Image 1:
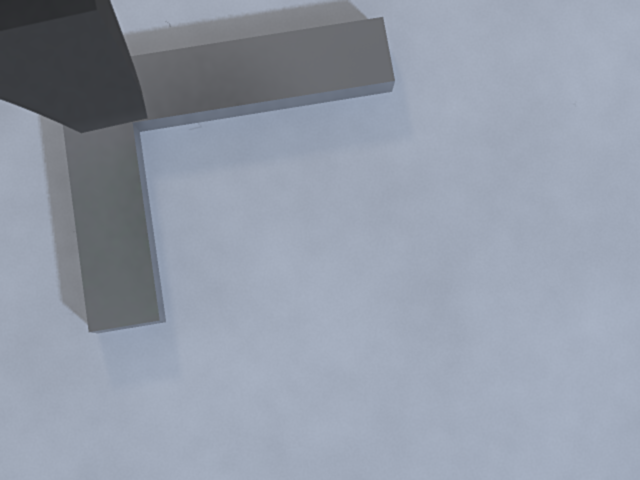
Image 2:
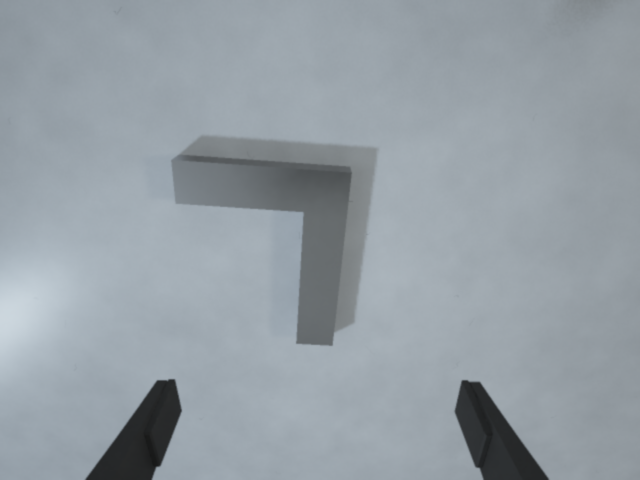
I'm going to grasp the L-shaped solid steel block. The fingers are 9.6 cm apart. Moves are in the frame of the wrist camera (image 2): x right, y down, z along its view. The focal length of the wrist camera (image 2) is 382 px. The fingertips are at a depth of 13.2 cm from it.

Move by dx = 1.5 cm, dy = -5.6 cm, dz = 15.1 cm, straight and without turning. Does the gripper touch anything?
Yes.

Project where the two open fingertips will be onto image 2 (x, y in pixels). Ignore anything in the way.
[275, 236] and [404, 237]

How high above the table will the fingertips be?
-1.8 cm
